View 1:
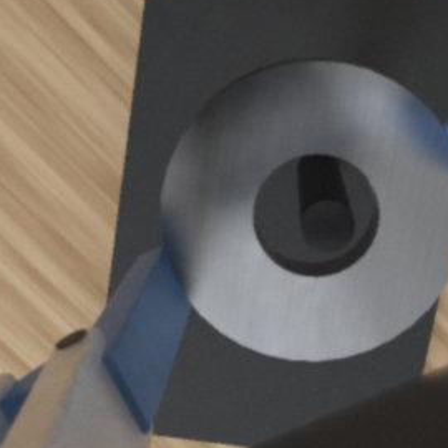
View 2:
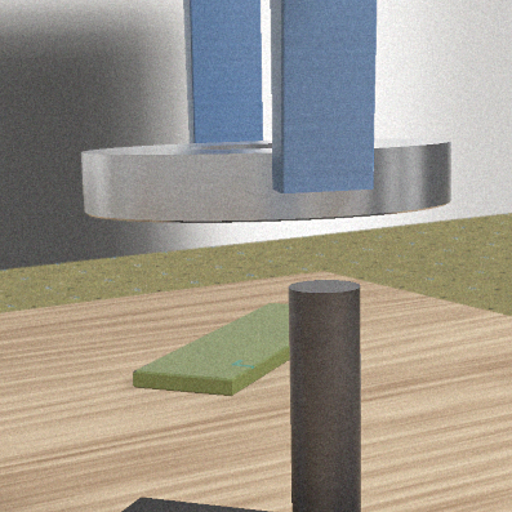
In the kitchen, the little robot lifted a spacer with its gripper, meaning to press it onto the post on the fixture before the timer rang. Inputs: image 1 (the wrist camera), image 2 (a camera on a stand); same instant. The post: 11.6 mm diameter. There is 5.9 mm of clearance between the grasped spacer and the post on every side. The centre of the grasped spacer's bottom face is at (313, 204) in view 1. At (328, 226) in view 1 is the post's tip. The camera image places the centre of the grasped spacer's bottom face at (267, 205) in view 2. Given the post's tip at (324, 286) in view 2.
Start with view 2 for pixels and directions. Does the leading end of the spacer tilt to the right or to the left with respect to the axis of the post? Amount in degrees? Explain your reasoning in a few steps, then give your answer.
Leading end at (267, 205)
10 mm back along its center line: (265, 140)
If it were straight, that would be at (266, 140)
The difference has a component of 0.6 px to the left
At about 6.48 px/mm, that's 0.6 / 6.48 = 0.1 mm
Its back end leans asin(0.1 / 10) = 1° that way, so its leading end points to the right
Answer: Right, 1°

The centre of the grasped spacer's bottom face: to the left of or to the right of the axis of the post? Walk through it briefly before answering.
Leading end at (267, 205), post at (324, 286)
Gap along the axis ≈ 13.3 mm
Pushed straight on, it lands at (269, 289)
Its miss has a component of 55.3 px to the left
Scale that way ≈ 6.28 px/mm
Offset = 55.3 / 6.28 = 8.8 mm
Answer: Left

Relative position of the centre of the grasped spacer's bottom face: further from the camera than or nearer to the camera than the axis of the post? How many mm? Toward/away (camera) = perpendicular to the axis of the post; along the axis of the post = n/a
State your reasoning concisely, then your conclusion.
View 2: leading end at (267, 205), post at (324, 286)
View 1: leading end at (313, 204), post at (328, 226)
Let g be the gap along the axis, d the offset away from view 2's camera, and s the offset to the right in view 2
s ≈ -8.8 mm
In view 2 it looks 12.6 mm out along the axis: 0.98 g + 0.18 d = 12.6
In view 1 it looks -2.1 mm across the axis (right is positive): 1.0 d = -2.1
Solving: g = 13.2 mm, d = -2.1 mm
Answer: Nearer, 2.1 mm

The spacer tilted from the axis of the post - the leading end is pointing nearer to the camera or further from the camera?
Nearer
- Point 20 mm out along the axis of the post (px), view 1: (333, 256)
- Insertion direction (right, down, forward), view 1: [-0.05, -0.23, 0.97]
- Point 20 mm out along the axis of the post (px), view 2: (323, 159)
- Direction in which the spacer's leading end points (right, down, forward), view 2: [0.03, 0.98, 0.21]
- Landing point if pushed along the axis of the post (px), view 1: (311, 188)
